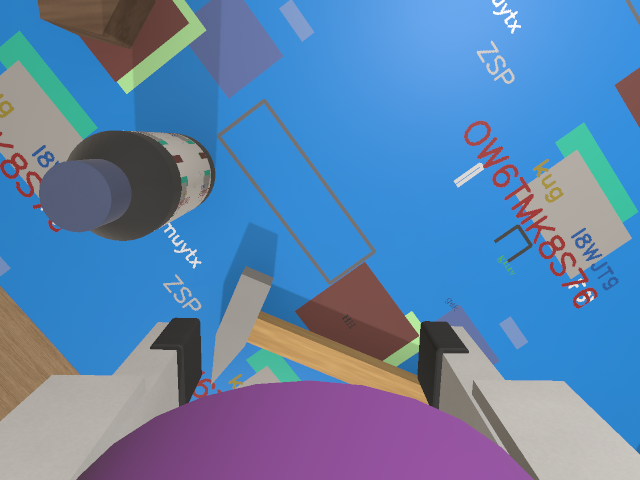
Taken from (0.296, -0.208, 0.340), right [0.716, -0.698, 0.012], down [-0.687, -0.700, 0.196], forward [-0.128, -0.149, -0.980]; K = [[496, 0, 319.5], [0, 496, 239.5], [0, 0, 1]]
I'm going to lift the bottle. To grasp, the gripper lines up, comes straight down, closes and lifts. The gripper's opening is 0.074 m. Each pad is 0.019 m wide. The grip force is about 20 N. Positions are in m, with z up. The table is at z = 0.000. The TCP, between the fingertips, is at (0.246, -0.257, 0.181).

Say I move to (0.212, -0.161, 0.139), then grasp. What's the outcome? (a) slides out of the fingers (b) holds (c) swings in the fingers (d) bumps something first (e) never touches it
b

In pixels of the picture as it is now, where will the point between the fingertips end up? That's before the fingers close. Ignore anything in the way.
(85, 202)

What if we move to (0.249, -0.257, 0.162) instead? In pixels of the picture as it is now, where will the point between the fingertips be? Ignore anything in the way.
(316, 322)

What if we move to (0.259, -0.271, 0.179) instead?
(368, 350)
